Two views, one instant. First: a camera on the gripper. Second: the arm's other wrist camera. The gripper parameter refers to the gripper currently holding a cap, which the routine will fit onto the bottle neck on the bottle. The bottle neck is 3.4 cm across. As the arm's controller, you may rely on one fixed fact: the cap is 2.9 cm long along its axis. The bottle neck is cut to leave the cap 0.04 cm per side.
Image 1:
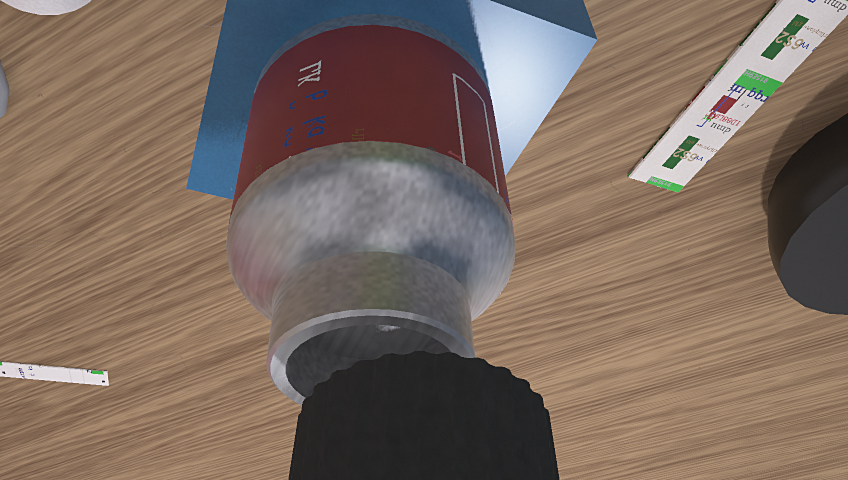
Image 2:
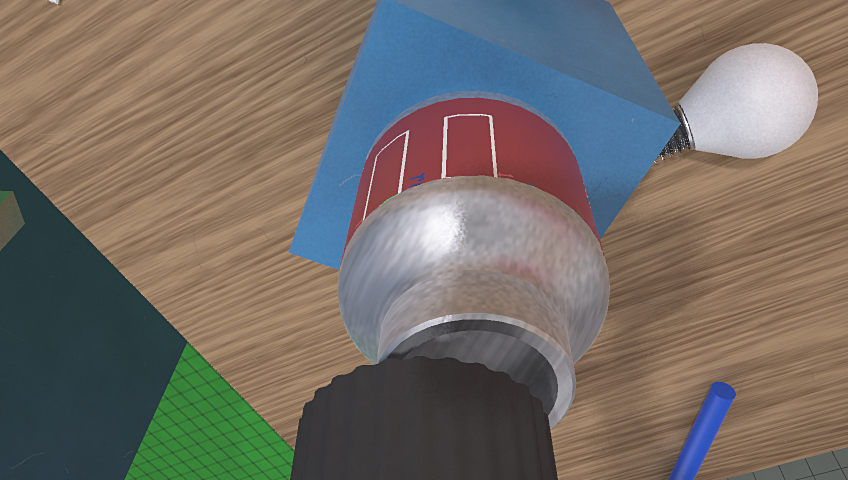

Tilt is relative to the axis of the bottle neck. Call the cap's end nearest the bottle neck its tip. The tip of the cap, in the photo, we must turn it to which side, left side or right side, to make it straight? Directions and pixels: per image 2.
right
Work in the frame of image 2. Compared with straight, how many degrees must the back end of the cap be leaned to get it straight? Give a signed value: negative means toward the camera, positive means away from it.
-7°
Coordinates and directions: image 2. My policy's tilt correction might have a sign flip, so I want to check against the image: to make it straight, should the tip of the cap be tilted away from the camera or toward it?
The tip should be tilted away from the camera.
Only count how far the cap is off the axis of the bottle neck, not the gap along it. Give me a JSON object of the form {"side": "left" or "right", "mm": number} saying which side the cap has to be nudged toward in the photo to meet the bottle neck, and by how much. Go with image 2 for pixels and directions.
{"side": "right", "mm": 8.0}
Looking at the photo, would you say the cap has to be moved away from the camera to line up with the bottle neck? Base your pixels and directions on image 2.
Yes
